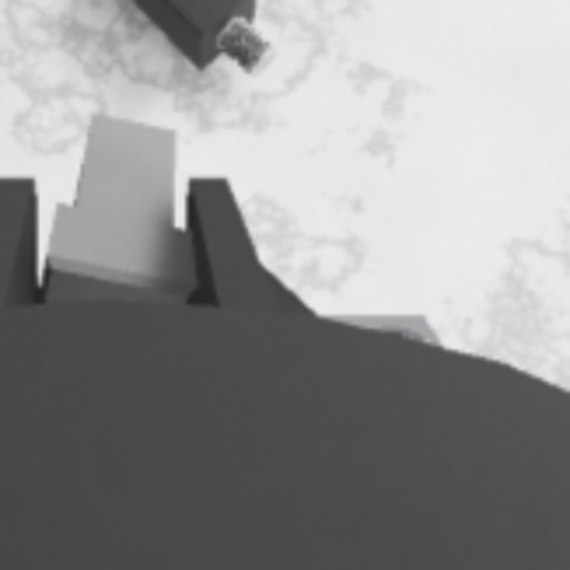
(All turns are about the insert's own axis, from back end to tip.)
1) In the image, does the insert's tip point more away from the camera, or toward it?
away

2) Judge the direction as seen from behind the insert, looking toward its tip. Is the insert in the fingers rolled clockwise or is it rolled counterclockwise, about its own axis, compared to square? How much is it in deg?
12 degrees clockwise

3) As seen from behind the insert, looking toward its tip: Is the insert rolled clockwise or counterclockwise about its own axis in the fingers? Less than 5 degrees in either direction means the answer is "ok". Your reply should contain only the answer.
clockwise
